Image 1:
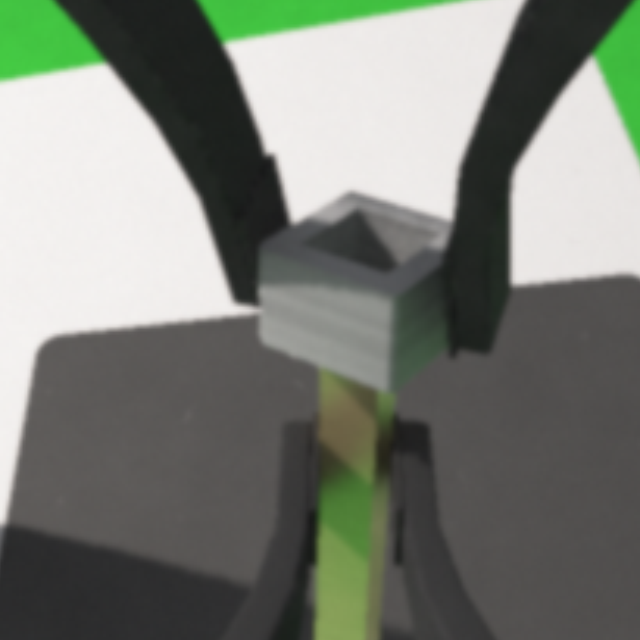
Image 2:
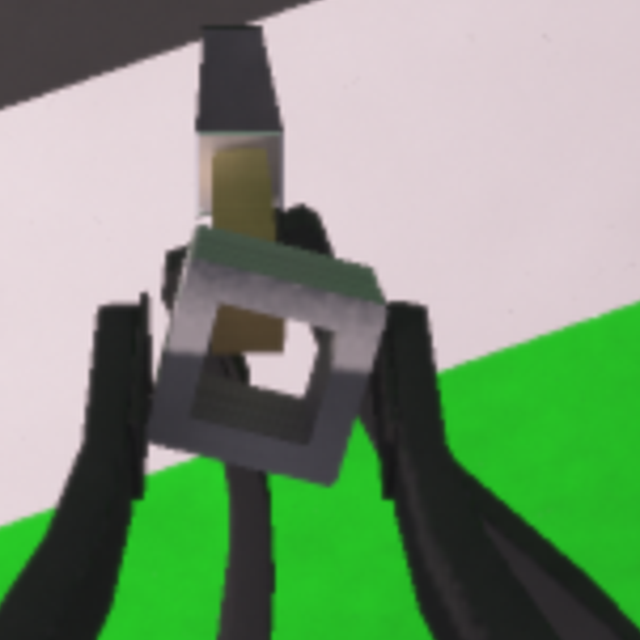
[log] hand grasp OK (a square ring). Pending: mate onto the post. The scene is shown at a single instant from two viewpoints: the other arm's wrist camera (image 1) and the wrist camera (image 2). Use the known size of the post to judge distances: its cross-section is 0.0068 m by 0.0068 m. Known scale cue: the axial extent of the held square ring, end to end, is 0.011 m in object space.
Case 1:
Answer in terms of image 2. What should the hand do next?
Roll the square ring 15° counterclockwise, as seen from its tail end. Then push it straight on.
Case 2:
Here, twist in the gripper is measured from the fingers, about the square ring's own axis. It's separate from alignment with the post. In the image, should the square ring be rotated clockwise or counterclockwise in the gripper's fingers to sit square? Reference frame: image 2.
counterclockwise
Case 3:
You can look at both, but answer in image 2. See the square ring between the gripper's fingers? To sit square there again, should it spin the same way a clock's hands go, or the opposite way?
It should spin the opposite way to a clock's hands, by 15°.
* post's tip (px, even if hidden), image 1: (360, 328)
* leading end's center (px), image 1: (368, 334)
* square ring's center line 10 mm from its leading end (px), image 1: (371, 251)
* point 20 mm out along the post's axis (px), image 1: (367, 155)
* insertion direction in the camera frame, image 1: [-0.03, 0.81, 0.59]
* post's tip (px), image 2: (248, 318)
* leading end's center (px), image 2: (262, 331)
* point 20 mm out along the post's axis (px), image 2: (252, 398)
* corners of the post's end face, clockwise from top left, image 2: (210, 282), (285, 282), (284, 352), (211, 353)
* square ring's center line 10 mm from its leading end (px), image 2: (264, 369)
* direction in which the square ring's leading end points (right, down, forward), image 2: [0.00, -0.28, 0.96]
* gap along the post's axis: 0.0 cm
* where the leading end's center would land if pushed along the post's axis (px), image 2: (262, 330)
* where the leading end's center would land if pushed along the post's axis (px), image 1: (368, 336)
